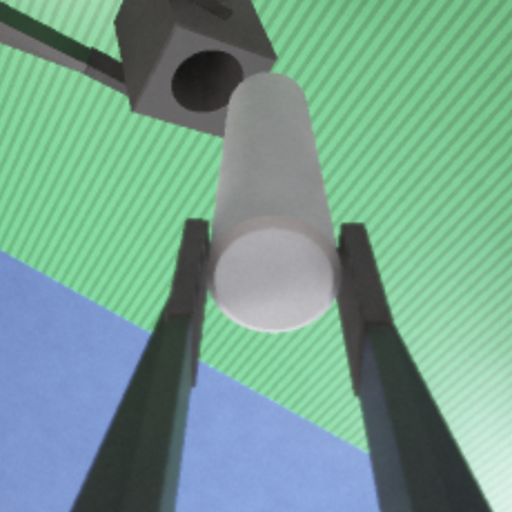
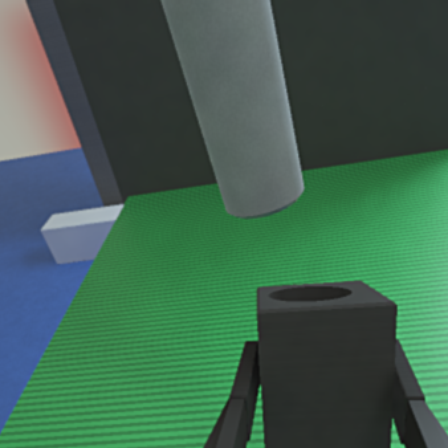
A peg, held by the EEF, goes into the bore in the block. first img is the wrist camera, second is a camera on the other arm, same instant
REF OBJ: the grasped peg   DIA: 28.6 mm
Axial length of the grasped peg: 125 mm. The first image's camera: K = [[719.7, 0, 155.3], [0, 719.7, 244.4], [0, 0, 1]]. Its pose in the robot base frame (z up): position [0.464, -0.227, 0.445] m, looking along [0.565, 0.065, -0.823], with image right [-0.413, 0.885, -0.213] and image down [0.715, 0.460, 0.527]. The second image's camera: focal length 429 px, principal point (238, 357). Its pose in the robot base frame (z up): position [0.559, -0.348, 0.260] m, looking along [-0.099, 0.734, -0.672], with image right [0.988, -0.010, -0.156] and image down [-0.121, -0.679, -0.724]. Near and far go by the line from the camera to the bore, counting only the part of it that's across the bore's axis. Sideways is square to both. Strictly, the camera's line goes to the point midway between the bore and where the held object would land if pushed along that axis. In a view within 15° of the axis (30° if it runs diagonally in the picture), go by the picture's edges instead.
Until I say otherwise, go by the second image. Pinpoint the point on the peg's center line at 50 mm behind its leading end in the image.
(224, 35)
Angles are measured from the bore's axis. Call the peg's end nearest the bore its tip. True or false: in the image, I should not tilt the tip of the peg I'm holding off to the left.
False
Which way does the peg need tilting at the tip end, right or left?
Left
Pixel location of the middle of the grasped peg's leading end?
(265, 202)
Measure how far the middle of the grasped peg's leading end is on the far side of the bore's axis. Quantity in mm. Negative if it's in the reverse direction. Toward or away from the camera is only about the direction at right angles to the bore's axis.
10
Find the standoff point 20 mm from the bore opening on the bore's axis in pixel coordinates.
(308, 235)
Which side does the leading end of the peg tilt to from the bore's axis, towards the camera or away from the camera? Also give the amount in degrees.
Away, 23 degrees
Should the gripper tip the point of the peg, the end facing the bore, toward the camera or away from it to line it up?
Toward the camera
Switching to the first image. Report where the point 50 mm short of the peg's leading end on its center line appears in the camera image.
(269, 157)
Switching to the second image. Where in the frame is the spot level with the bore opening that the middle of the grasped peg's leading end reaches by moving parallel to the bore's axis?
(269, 290)
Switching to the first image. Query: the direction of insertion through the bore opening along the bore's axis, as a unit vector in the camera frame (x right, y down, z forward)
[-0.14, -0.72, 0.68]
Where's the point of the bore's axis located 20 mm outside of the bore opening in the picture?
(217, 112)
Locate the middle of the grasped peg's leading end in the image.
(267, 109)
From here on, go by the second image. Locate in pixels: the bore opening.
(309, 293)
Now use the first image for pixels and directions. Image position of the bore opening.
(207, 82)
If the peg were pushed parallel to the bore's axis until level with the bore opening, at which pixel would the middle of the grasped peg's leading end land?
(247, 61)
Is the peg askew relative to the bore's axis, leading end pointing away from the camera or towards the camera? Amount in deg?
Away, 24 degrees
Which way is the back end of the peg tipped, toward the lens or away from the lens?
Toward the lens
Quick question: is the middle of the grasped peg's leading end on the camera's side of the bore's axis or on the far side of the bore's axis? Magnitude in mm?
Camera's side, 2 mm
